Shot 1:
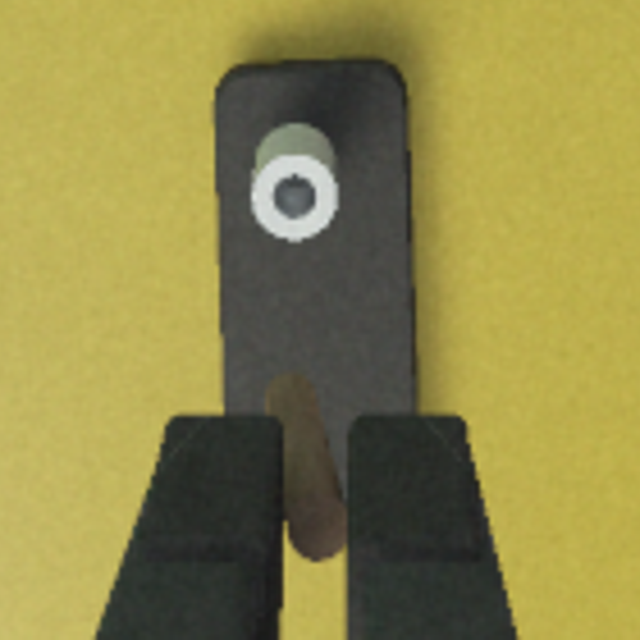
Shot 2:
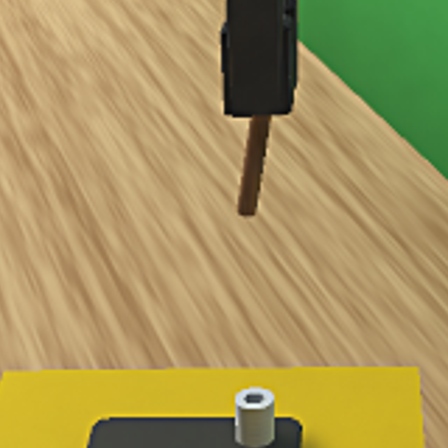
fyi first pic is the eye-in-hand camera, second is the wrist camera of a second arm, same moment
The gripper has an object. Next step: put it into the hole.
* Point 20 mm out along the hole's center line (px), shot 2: [252, 328]
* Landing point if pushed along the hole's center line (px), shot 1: [296, 201]
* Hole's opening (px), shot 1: [294, 196]
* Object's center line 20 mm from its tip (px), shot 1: [305, 469]
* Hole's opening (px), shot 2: [254, 398]
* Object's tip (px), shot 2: [246, 212]
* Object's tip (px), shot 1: [289, 399]
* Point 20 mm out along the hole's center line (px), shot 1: [292, 262]
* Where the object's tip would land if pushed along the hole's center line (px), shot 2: [252, 398]
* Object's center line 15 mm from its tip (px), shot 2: [255, 151]
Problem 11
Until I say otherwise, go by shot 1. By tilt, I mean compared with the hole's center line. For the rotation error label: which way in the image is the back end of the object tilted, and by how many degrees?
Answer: Right, 4°
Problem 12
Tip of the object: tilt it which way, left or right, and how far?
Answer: 4° to the right
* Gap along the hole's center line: 50.2 mm
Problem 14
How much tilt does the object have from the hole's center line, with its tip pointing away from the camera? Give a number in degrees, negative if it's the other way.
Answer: +10
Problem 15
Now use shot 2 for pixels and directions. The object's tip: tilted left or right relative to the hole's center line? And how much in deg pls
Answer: 10° left
